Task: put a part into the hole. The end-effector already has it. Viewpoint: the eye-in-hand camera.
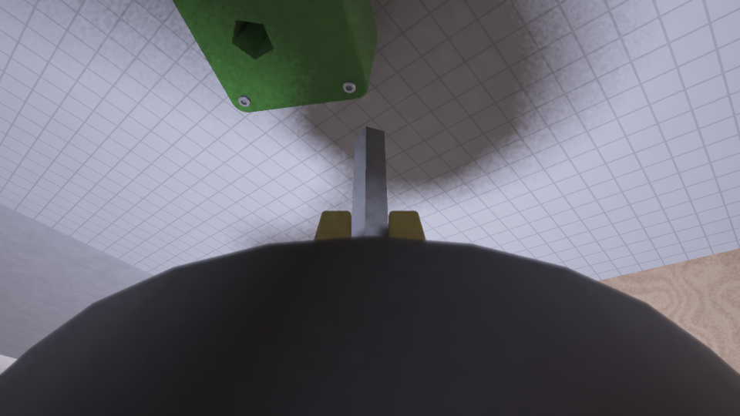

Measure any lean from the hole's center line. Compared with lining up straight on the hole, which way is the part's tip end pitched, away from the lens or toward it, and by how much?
Away from the lens, 8°

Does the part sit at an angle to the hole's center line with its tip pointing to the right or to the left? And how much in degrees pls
left, 4°

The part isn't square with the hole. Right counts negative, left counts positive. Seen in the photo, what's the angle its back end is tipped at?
-4°

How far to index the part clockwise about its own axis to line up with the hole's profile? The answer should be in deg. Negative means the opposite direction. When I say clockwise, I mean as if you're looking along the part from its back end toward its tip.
-13

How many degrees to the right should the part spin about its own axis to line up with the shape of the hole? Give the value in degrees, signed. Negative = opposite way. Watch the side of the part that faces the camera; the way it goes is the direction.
-13

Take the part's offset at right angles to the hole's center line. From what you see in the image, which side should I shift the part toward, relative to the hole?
The left

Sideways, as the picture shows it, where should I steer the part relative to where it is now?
Further left

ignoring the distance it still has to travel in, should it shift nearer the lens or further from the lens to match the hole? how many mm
nearer the lens, 20 mm

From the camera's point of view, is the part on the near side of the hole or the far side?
The far side.
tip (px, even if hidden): (371,138)
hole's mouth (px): (251,39)
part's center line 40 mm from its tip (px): (371,222)
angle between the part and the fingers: 24°
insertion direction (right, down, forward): [0.11, -0.78, 0.62]
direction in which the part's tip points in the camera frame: [0.00, -0.71, 0.71]

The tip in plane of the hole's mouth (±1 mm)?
yes
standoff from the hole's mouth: 1 mm
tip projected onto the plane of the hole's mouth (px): (371,136)
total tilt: 9°
